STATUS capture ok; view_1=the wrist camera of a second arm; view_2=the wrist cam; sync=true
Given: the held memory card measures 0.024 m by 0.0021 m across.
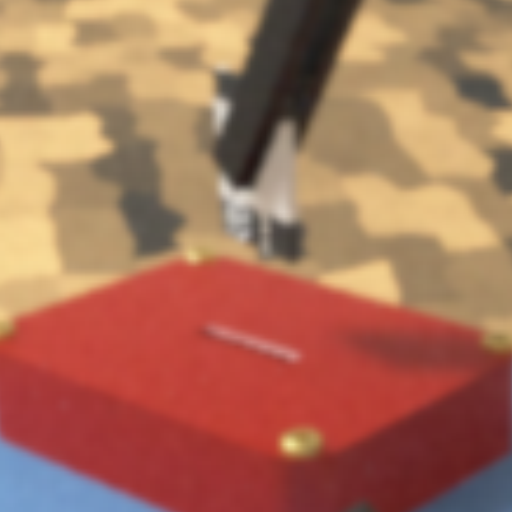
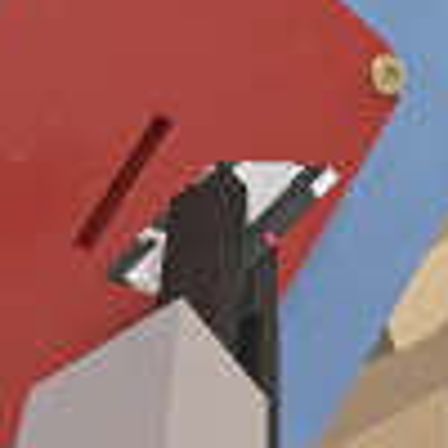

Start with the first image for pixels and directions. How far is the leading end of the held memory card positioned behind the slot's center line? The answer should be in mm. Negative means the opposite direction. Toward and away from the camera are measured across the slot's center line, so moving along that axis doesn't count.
-3.5

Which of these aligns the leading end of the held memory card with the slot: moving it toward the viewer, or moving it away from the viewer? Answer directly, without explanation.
away

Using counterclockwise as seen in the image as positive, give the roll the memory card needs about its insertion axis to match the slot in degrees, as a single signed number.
14

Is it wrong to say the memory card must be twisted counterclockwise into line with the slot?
No
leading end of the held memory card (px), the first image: (260, 247)
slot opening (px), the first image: (246, 343)
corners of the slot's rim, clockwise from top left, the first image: (197, 331), (207, 327), (296, 356), (286, 361)
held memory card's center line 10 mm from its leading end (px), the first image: (257, 196)
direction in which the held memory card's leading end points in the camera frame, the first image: [0.01, 0.86, 0.51]
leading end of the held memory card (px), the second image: (164, 220)
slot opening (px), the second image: (124, 183)
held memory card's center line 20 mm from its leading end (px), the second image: (227, 229)
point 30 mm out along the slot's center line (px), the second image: (208, 191)
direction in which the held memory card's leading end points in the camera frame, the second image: [-0.45, -0.05, 0.89]
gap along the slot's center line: 21.1 mm
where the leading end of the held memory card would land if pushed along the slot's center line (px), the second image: (109, 211)
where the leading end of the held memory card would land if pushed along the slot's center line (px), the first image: (266, 349)
